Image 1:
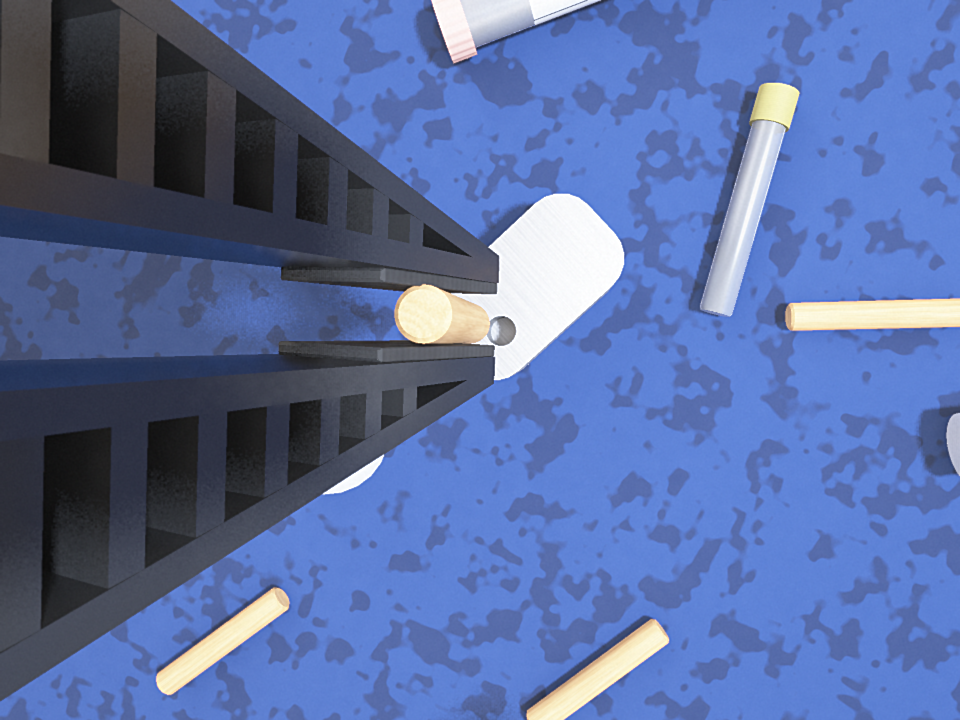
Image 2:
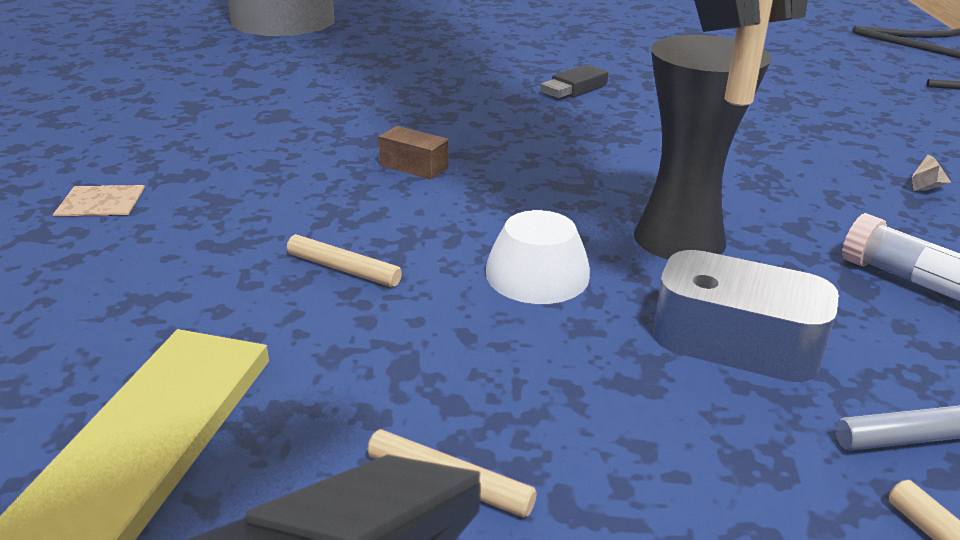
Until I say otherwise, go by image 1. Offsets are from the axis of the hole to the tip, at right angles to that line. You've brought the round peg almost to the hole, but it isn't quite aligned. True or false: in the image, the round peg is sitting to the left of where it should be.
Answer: True
